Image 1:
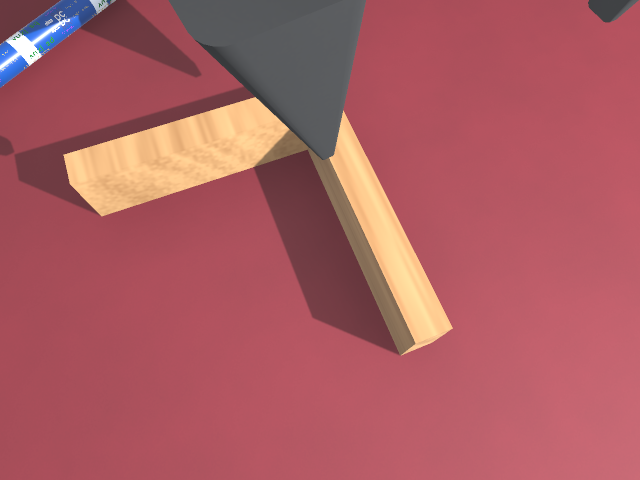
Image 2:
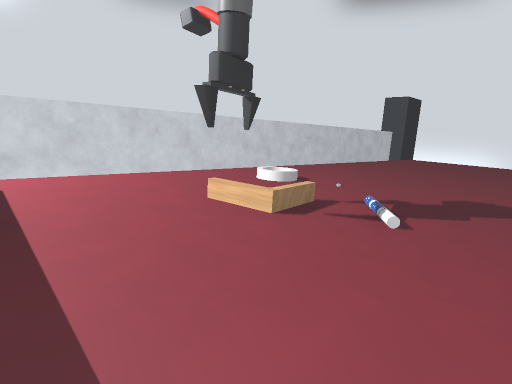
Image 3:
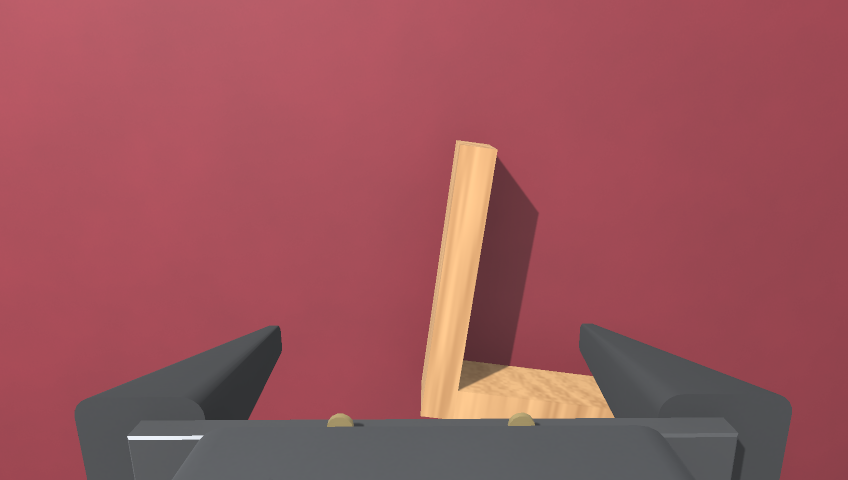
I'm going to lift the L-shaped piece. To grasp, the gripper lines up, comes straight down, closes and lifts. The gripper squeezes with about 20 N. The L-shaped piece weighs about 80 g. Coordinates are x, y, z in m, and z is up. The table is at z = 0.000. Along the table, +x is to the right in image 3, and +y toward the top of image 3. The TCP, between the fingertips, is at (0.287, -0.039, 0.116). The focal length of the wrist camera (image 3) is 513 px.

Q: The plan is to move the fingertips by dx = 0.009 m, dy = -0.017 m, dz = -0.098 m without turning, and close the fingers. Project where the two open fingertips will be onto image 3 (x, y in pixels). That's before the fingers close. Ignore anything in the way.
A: (357, 285) and (539, 284)

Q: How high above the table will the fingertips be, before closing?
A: 0.018 m

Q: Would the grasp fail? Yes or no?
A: No
